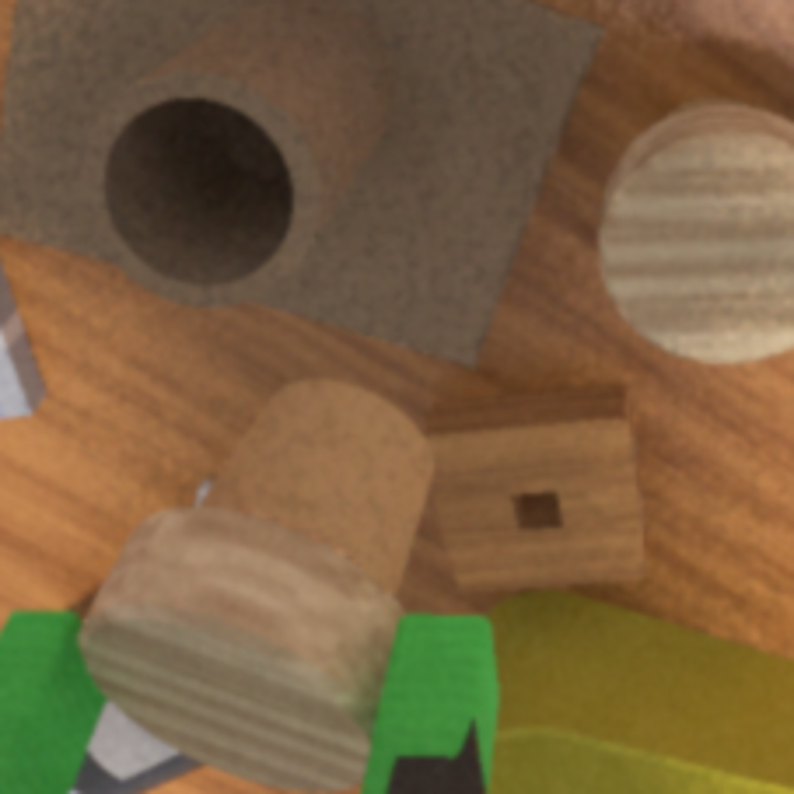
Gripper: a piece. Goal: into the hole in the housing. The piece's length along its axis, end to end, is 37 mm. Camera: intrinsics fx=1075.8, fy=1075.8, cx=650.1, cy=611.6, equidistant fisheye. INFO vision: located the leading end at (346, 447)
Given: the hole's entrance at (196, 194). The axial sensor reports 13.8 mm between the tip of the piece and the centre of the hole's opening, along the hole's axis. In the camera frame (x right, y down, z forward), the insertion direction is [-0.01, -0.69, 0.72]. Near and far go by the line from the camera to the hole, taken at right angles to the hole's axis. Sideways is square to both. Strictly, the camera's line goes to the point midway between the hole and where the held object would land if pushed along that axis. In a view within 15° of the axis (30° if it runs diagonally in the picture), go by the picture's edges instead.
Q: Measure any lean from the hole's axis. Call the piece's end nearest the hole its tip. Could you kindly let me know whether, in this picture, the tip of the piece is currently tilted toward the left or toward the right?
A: The tip is tilted toward the right.

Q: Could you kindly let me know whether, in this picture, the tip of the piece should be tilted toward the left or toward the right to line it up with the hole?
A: The tip should be tilted toward the left.

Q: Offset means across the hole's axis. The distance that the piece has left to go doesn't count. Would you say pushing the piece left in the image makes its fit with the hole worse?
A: No

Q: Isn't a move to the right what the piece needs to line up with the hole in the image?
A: No

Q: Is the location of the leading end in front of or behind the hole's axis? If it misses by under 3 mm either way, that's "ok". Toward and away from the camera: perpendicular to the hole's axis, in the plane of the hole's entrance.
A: behind

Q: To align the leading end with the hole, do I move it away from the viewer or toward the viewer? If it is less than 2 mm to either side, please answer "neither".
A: toward

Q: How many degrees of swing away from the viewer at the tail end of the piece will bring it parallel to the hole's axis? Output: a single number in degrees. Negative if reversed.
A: -15

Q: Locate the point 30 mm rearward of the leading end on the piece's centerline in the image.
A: (249, 658)

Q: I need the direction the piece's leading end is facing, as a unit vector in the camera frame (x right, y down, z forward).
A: [0.18, -0.80, 0.57]

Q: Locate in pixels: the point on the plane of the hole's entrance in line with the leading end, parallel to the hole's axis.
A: (369, 385)

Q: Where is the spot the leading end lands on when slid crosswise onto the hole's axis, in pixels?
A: (153, 243)

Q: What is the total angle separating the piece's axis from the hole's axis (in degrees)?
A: 15°
